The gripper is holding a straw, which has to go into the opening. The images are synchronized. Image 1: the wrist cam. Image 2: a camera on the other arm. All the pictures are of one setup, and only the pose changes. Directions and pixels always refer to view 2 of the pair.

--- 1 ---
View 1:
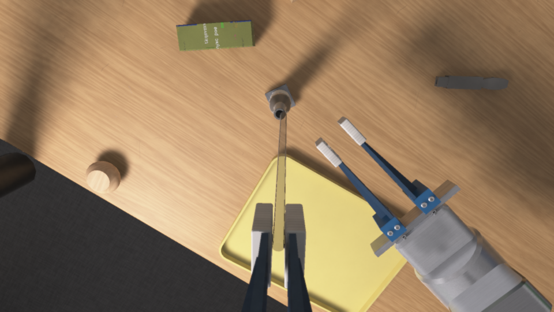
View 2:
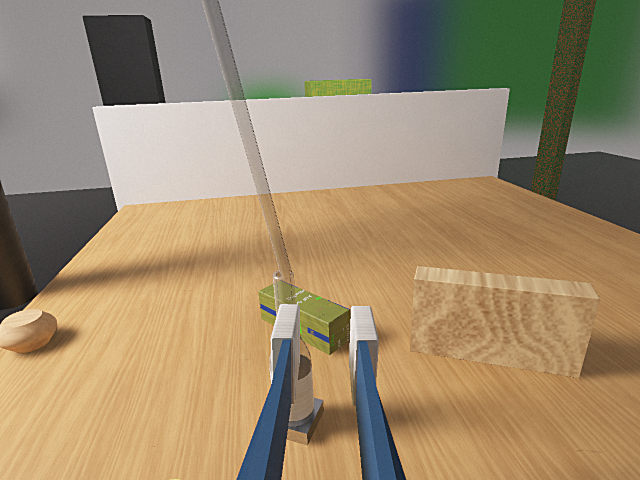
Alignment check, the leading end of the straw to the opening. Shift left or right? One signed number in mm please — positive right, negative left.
-1.7
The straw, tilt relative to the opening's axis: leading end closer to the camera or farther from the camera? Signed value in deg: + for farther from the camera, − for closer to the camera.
+6
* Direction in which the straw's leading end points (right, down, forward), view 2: [0.18, 0.85, 0.50]

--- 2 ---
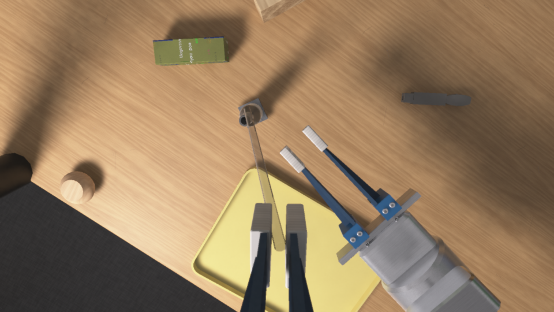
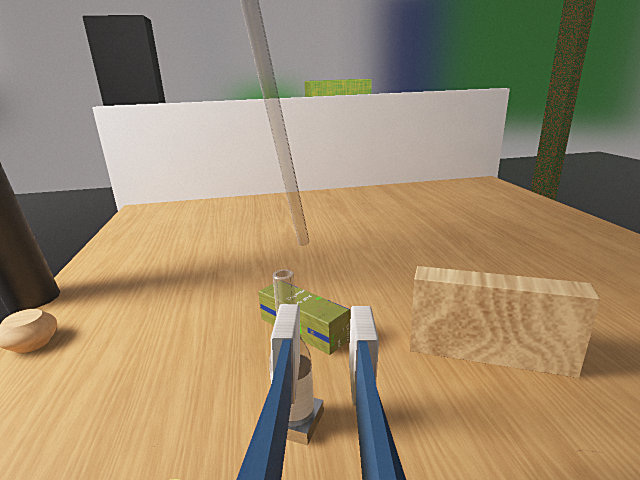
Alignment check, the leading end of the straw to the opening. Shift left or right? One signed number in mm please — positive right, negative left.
-11.0
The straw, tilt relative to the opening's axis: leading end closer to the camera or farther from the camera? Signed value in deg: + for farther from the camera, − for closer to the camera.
+20
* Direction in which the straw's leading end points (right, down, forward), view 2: [0.13, 0.71, 0.69]

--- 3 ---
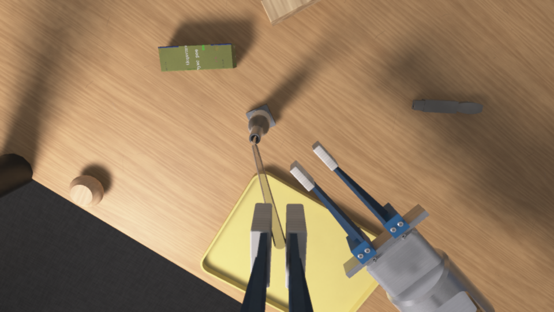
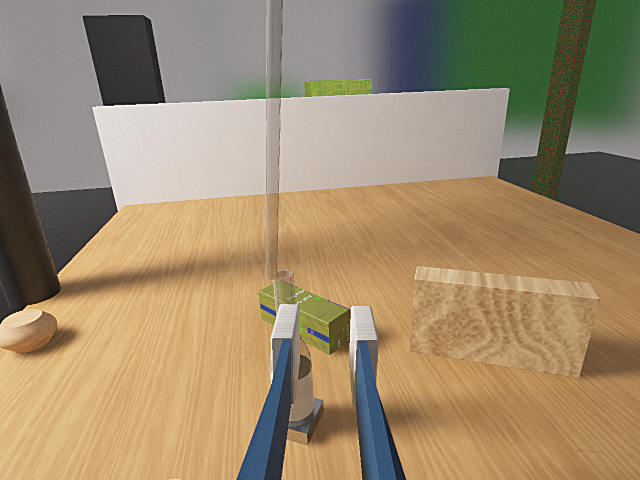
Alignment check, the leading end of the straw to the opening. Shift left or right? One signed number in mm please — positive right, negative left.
+5.7
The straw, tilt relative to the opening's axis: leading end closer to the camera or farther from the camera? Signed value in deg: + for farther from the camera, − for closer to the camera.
+7
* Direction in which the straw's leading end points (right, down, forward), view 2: [-0.07, 0.87, 0.49]

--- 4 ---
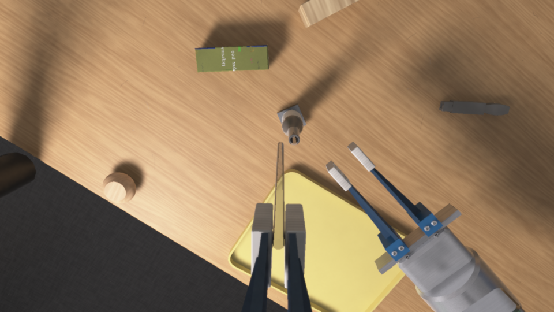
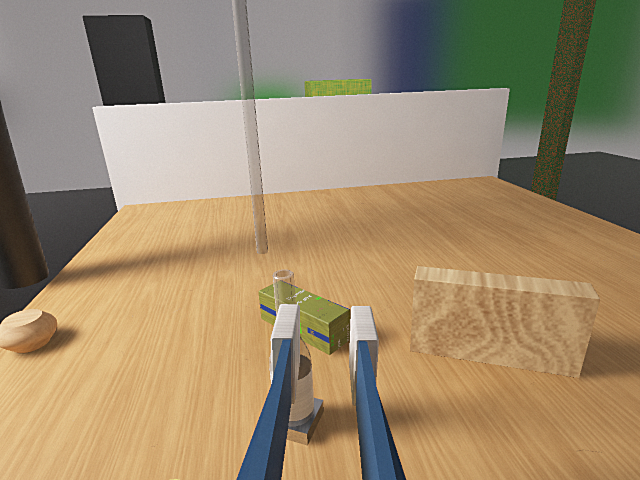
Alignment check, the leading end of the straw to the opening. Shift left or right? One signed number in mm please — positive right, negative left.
+9.0
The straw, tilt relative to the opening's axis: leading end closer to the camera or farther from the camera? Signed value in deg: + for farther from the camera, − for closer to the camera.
0
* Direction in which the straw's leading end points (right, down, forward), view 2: [0.03, 0.92, 0.39]

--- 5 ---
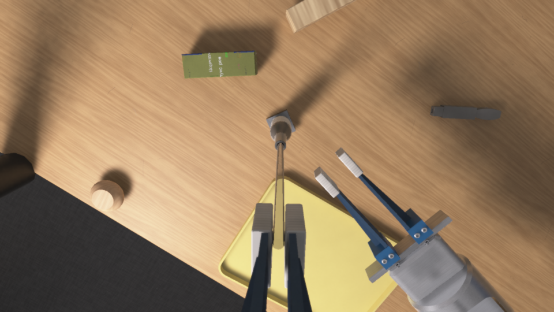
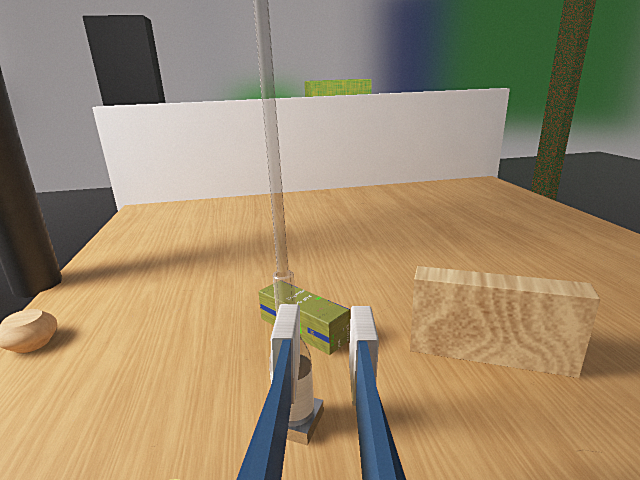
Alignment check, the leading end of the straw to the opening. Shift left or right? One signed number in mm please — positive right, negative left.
0.0
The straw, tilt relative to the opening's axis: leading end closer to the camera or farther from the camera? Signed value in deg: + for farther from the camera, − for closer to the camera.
0
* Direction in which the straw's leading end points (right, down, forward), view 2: [0.03, 0.92, 0.40]

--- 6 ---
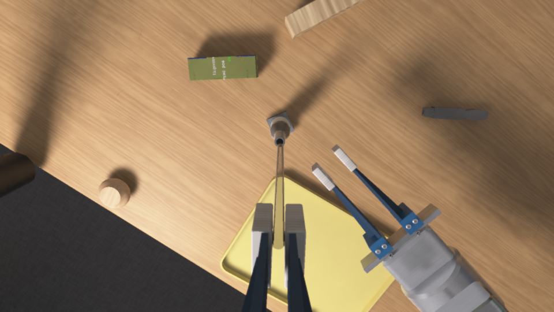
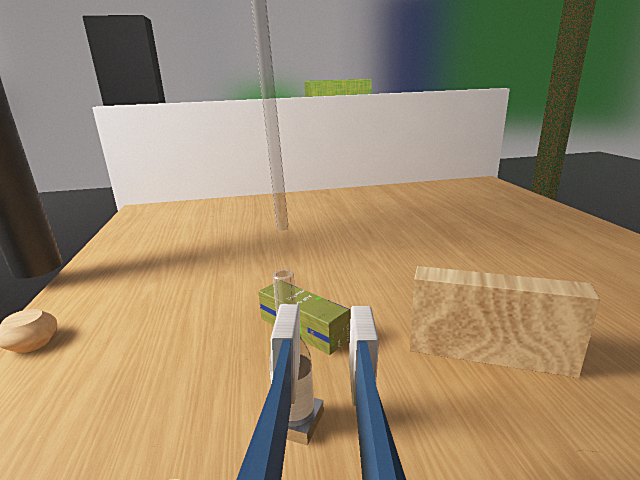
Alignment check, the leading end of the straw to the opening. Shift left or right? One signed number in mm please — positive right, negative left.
-1.5
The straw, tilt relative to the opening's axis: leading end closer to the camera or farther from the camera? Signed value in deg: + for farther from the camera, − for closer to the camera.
+1
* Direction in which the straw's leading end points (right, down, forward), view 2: [0.06, 0.91, 0.42]
